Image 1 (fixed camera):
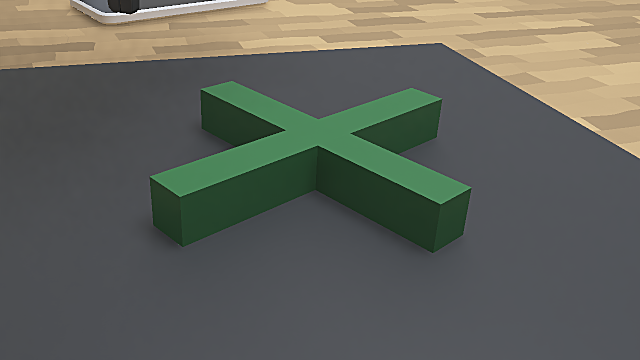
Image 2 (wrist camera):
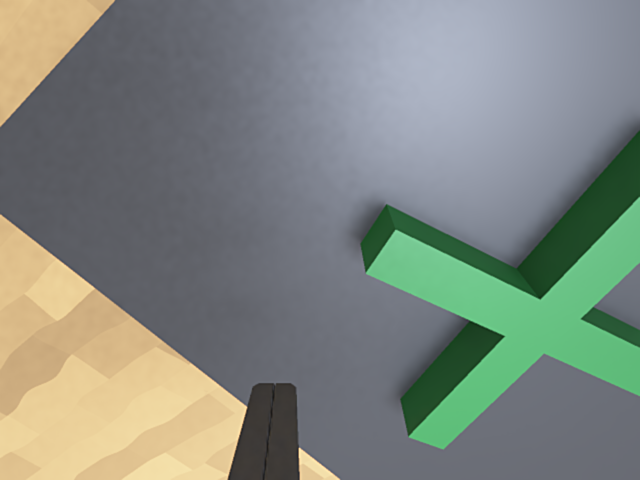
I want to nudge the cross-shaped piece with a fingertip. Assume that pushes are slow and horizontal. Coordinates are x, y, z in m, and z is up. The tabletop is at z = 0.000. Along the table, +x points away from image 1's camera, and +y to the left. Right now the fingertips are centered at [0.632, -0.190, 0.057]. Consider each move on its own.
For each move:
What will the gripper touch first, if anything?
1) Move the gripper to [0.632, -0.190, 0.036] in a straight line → Nothing
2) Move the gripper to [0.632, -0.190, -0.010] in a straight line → The table
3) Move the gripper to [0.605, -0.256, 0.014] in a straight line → The cross-shaped piece
